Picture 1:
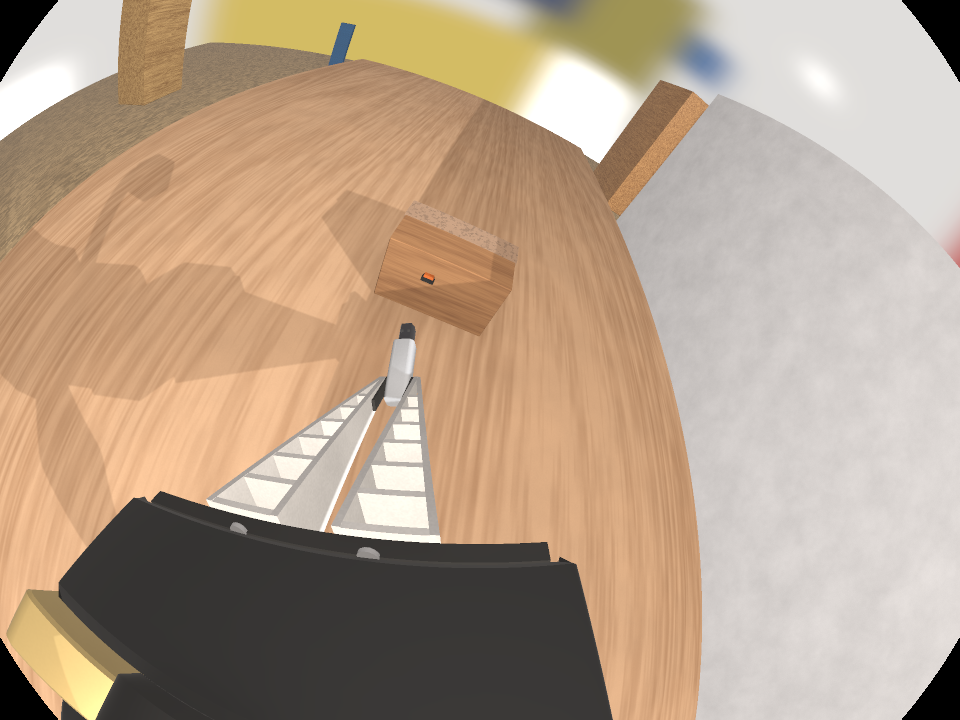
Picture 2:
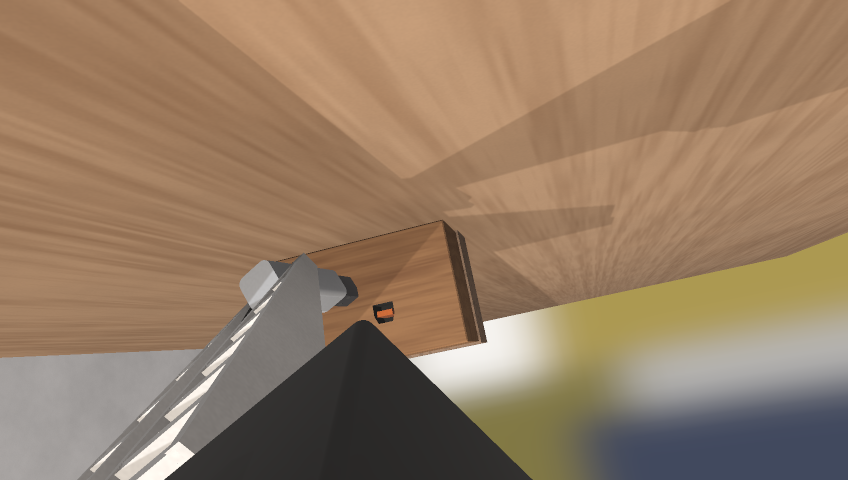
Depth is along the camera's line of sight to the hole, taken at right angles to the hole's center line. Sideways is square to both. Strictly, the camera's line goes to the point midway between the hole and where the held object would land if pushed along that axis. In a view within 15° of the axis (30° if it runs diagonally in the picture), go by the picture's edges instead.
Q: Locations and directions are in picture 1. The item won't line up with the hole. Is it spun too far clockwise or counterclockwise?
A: It's spun 24° too far counterclockwise.

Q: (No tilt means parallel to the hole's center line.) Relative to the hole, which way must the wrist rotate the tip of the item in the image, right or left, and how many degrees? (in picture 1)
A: Right, 9 degrees

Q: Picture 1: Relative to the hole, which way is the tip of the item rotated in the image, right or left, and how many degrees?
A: Left, 9 degrees

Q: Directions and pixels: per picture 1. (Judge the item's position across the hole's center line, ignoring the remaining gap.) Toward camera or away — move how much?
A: 5.2 mm toward the camera.
